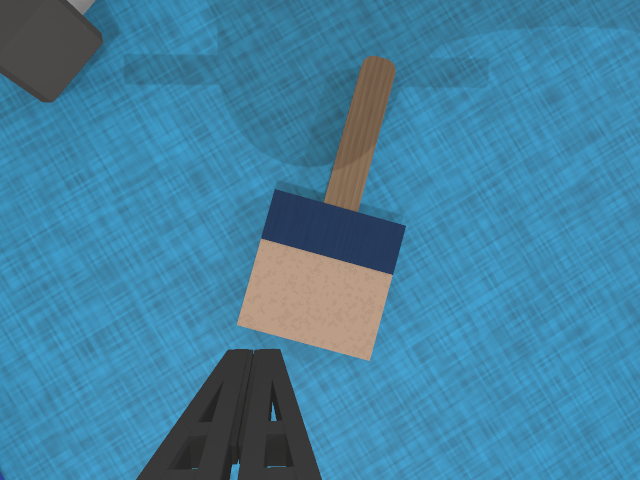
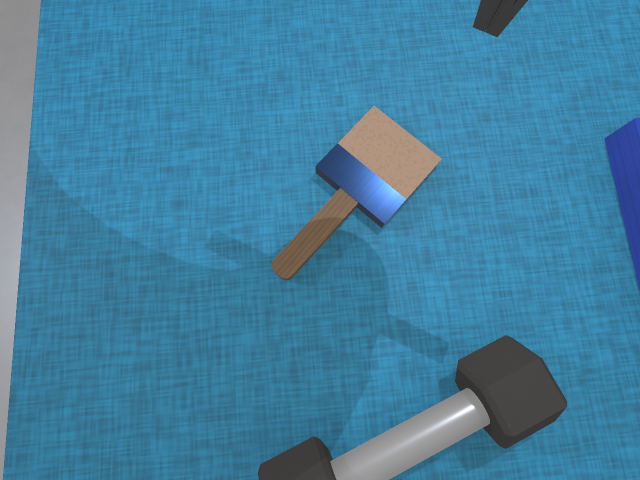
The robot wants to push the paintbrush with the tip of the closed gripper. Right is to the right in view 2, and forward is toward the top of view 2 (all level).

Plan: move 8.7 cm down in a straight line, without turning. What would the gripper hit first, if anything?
Nothing
